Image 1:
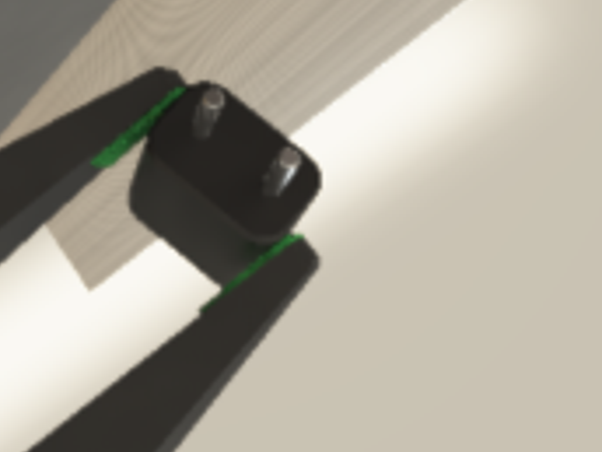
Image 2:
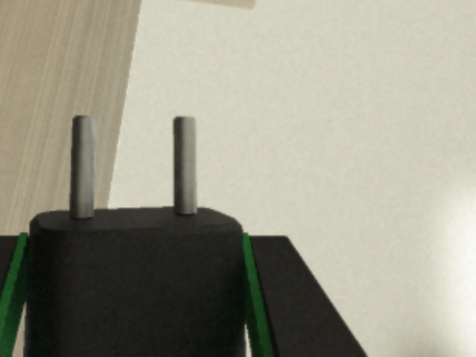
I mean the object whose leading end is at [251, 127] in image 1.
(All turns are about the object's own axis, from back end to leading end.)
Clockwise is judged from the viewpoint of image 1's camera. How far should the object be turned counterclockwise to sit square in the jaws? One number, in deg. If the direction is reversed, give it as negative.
-15
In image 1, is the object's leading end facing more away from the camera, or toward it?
Toward
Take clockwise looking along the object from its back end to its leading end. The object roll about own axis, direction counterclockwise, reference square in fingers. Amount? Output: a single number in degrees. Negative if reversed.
-15
